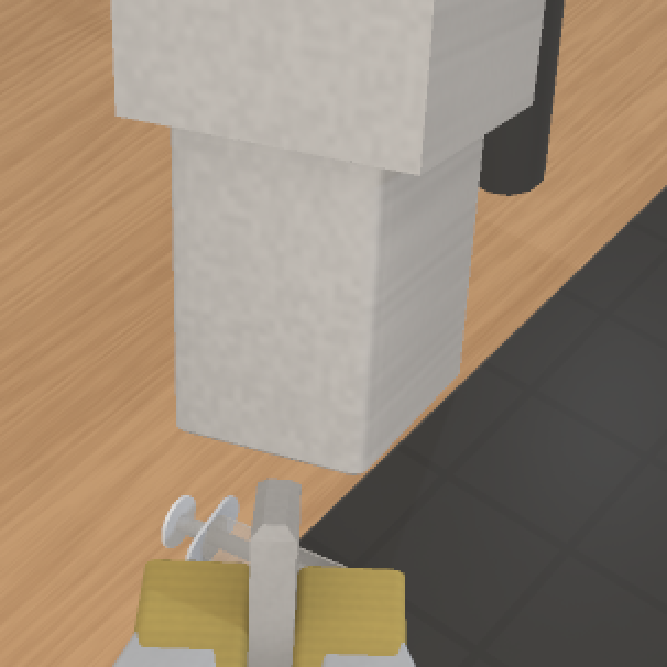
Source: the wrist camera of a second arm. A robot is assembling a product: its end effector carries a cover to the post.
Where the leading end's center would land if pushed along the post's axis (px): (319, 549)
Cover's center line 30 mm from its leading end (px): (345, 3)

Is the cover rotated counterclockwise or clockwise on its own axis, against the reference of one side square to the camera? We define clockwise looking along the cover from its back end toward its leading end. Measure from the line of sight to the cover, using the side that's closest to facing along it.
Clockwise
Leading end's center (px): (326, 399)

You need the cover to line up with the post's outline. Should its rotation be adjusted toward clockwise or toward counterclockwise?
It should be adjusted toward counterclockwise.

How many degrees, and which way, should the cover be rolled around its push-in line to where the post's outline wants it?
23.7° counterclockwise.
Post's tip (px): (276, 501)
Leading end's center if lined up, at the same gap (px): (280, 356)
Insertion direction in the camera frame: [-0.09, 0.85, 0.51]
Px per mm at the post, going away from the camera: 5.5

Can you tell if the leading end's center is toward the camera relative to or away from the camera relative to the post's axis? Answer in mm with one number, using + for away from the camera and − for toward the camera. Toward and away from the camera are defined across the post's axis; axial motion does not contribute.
-8.1

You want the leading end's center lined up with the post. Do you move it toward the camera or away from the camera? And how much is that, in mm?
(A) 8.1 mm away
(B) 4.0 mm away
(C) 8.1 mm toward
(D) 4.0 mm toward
A
